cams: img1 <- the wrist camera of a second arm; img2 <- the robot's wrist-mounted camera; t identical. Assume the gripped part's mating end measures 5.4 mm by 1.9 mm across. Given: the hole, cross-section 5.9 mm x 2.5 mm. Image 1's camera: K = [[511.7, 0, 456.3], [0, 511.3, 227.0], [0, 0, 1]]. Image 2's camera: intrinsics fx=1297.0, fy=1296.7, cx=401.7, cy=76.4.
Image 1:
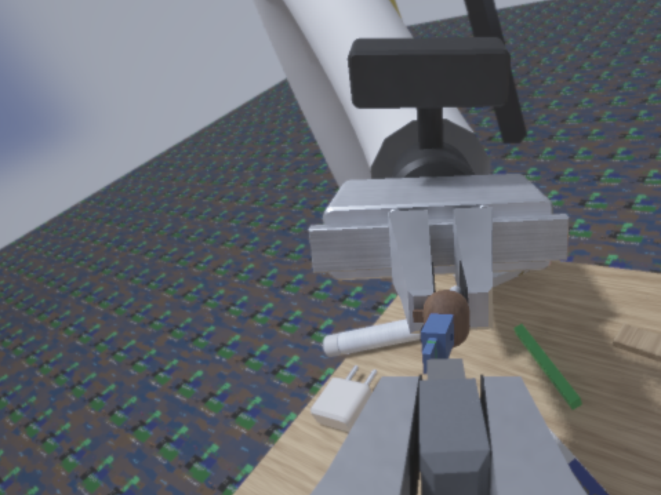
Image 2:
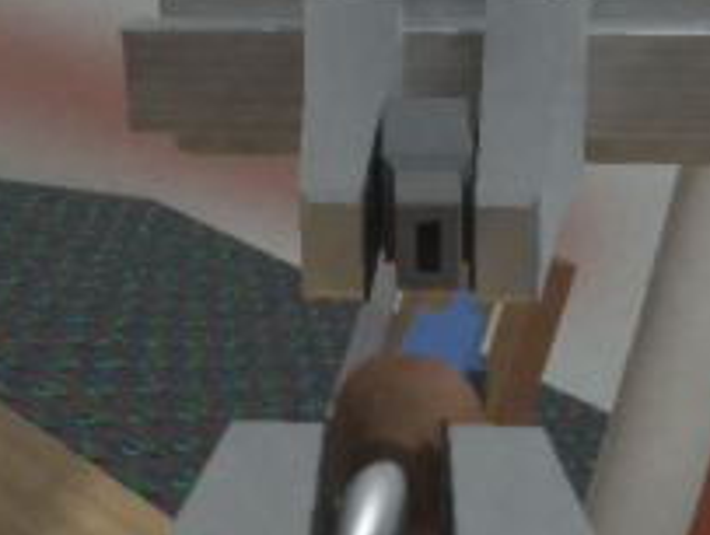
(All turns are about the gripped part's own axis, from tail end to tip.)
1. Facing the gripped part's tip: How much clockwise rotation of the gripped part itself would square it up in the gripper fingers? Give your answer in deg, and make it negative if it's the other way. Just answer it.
0.0
